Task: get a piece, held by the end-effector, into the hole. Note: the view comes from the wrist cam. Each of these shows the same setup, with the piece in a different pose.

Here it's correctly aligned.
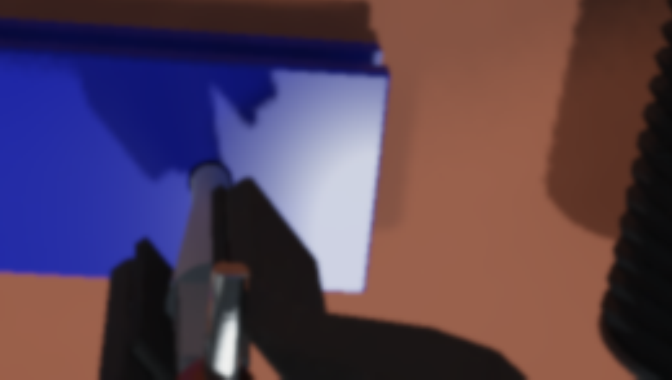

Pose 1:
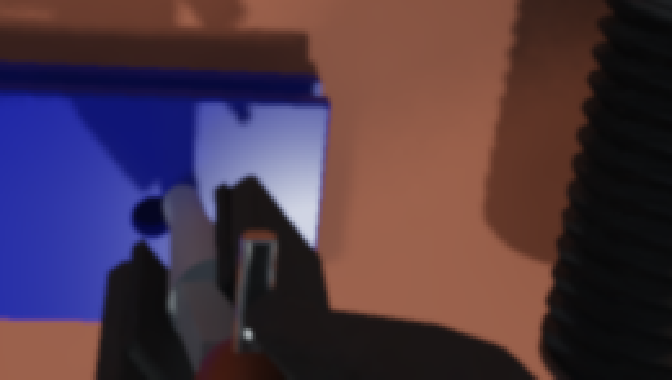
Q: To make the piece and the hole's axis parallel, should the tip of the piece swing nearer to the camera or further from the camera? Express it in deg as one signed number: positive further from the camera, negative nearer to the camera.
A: -3
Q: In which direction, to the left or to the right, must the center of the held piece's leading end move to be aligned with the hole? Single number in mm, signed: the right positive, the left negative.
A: -3
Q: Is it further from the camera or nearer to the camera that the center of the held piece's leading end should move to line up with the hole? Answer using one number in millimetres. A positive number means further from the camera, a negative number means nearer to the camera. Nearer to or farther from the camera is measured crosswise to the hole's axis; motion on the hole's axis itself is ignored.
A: 2
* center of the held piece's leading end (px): (182, 202)
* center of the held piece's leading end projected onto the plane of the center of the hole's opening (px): (181, 200)

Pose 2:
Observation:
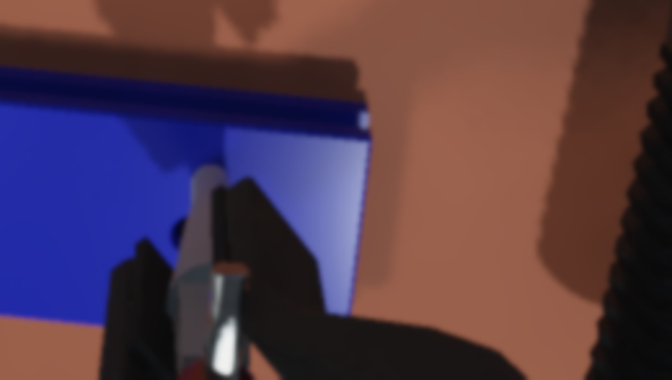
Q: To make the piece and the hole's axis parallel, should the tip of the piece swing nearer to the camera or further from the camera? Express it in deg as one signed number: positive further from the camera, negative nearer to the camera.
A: -1
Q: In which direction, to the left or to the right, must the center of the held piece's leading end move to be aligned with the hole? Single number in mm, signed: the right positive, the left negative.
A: -1
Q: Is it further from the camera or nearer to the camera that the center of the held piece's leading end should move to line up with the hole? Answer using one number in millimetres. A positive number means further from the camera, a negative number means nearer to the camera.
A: 7
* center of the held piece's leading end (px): (210, 181)
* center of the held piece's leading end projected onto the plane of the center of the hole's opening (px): (210, 180)

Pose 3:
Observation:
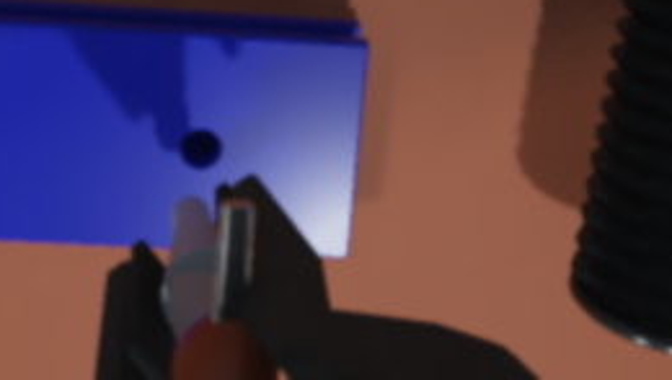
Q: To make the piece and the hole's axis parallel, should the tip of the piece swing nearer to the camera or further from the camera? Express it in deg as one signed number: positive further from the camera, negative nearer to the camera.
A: -8
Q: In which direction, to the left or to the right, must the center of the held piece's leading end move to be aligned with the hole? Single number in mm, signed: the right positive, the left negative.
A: 2
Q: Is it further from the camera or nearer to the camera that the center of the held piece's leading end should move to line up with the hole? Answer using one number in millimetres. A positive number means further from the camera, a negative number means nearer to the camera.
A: -4
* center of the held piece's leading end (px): (190, 213)
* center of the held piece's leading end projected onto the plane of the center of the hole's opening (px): (189, 179)

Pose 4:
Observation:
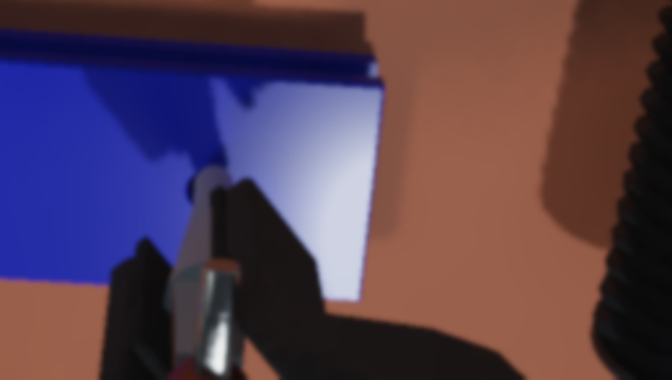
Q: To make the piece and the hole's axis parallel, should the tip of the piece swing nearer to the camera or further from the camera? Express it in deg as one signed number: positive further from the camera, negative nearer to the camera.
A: 0
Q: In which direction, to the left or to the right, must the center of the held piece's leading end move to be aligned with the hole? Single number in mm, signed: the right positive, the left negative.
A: -1
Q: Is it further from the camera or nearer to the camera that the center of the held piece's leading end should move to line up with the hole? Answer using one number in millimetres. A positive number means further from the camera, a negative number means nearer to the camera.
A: 2
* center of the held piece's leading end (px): (214, 182)
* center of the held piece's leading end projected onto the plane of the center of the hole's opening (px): (214, 173)

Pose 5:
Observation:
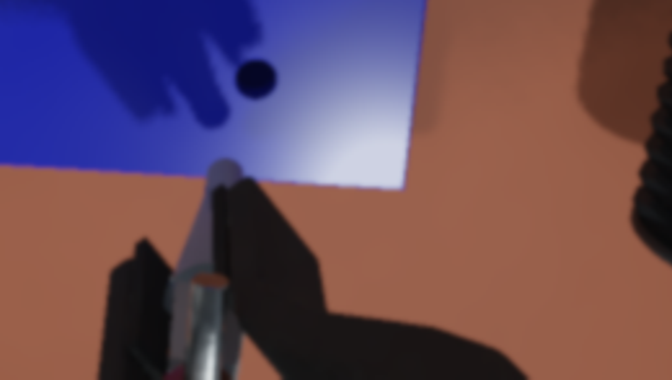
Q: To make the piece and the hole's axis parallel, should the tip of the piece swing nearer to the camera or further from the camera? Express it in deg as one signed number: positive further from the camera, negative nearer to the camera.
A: 2
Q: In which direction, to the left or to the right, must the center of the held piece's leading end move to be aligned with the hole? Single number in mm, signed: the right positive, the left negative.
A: 4
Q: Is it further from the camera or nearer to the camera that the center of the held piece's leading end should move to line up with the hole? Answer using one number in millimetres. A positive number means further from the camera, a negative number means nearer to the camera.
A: -8
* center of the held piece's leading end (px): (225, 174)
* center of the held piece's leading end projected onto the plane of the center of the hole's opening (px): (224, 145)

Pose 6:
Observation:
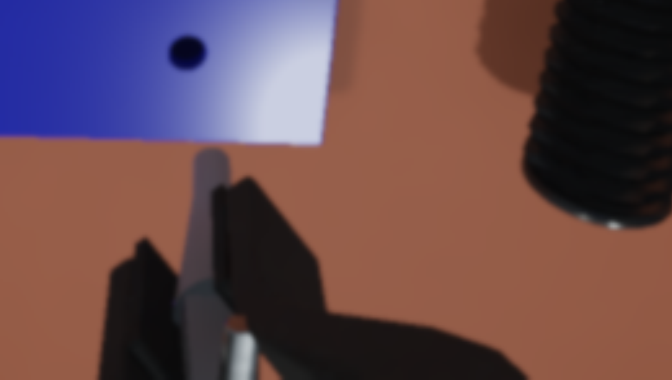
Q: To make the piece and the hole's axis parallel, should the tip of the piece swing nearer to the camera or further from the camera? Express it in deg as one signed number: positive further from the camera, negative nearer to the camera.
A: 5
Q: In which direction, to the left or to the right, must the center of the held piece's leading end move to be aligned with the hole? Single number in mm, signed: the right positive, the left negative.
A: -1
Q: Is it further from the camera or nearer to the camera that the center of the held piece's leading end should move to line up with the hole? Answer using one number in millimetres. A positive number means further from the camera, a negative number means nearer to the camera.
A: -2
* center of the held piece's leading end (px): (211, 162)
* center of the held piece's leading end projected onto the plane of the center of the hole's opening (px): (199, 64)

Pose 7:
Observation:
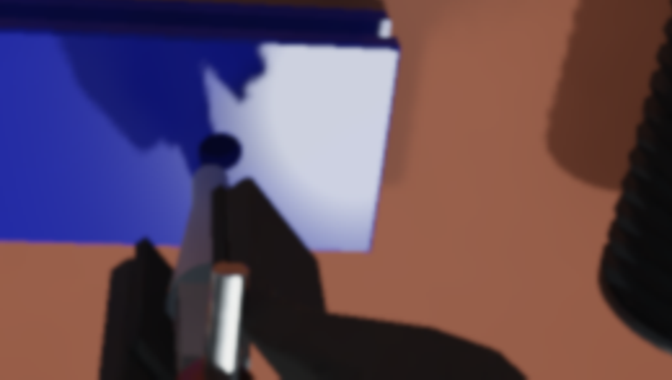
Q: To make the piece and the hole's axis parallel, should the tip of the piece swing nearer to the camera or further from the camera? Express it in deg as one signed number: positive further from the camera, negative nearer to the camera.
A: -6
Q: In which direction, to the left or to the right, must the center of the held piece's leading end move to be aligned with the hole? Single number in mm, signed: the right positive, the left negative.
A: 1
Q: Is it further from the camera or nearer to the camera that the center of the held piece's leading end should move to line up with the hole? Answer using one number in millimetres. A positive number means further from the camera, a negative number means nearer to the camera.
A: -3
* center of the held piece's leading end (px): (210, 181)
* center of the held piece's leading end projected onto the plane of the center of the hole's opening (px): (209, 174)
